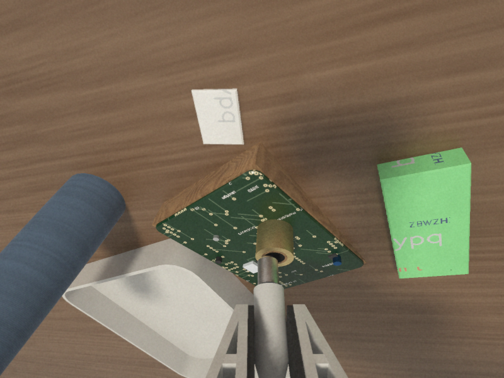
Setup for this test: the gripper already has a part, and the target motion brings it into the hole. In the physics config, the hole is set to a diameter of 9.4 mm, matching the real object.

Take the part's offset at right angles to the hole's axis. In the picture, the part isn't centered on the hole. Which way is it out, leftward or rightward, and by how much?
Leftward, 3.1 mm

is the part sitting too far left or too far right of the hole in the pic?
too far left

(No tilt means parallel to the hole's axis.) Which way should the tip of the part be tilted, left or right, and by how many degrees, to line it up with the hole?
Right, 4 degrees

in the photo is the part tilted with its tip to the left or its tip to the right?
left

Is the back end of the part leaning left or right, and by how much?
Right, 4°

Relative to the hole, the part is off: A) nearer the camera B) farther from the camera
A

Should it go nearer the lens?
No
